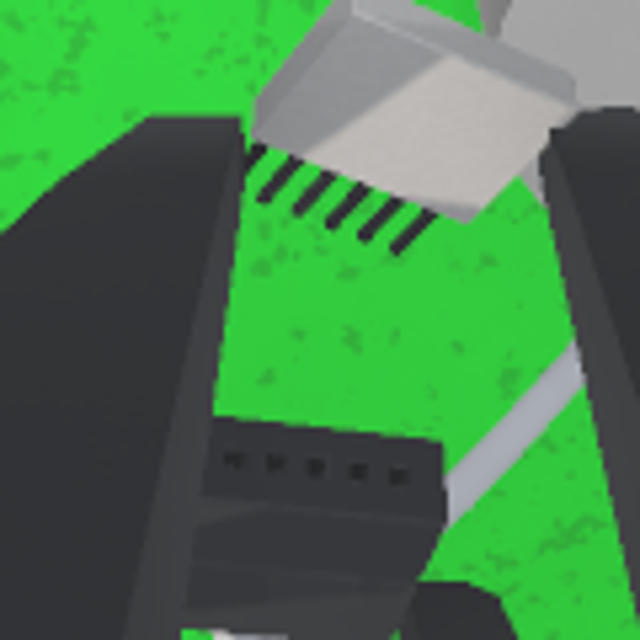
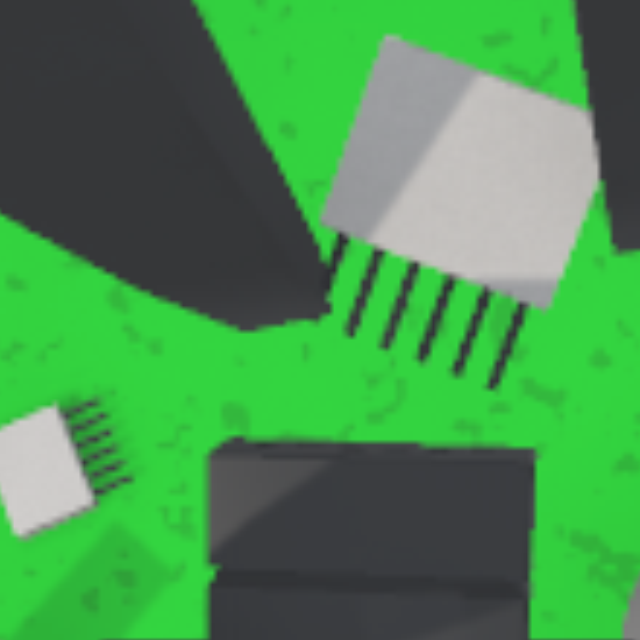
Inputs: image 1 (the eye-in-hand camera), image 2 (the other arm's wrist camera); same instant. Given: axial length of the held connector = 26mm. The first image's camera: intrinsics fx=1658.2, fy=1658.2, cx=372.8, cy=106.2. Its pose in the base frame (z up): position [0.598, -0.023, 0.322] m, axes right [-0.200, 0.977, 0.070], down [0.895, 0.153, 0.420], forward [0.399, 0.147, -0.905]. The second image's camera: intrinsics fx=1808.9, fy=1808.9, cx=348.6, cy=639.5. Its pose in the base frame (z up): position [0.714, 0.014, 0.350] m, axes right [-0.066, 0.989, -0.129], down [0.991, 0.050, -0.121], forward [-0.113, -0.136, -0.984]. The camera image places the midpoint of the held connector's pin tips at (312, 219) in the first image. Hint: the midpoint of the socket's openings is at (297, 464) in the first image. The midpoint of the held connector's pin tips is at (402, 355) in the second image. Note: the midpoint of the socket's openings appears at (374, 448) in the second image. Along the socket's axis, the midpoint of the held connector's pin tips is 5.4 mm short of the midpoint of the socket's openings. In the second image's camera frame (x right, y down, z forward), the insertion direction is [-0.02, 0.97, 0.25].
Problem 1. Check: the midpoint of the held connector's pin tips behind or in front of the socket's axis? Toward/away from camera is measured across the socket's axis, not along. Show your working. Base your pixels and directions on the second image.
The second image: leading end at (402, 355), socket at (374, 448)
The first image: leading end at (312, 219), socket at (297, 464)
Let g be the gap along the axis, d the offset away from the second image's camera, and s the offset to the right in the second image
s ≈ 2.3 mm
In the second image it looks 8.6 mm out along the axis: 0.99 g + 0.14 d = 8.6
In the first image it looks 21.1 mm out along the axis: 0.55 g + 0.78 d + 0.3 s = 21.1
Solving: g = 5.5 mm, d = 22.3 mm
Answer: Behind

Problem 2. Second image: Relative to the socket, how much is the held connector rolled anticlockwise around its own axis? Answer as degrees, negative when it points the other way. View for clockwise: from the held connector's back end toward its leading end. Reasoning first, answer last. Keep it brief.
Across its leading end, its midline runs from (308, 319) to (496, 391)
Matched to the socket, that would run from (308, 319) to (496, 391)
So it's rolled about 0°
Answer: 0

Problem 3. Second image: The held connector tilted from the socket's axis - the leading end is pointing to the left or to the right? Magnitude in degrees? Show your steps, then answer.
Leading end at (402, 355)
20 mm back along its center line: (480, 143)
If it were straight, that would be at (407, 129)
The difference has a component of 73.4 px to the right
At about 11.23 px/mm, that's 73.4 / 11.23 = 6.5 mm
Its back end leans asin(6.5 / 20) = 19° that way, so its leading end points to the left
Answer: 19° left
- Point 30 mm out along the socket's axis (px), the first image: (372, 240)
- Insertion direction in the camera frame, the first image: [-0.21, 0.68, 0.70]
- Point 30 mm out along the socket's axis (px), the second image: (381, 59)
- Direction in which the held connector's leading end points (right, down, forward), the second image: [-0.34, 0.90, 0.28]
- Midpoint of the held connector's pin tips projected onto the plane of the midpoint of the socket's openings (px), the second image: (400, 414)
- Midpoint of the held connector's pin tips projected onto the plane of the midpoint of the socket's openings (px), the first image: (301, 256)

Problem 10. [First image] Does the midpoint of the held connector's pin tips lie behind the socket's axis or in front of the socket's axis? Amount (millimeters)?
21.9 mm behind

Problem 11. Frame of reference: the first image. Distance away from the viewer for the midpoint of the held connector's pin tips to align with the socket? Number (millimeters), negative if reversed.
-21.9
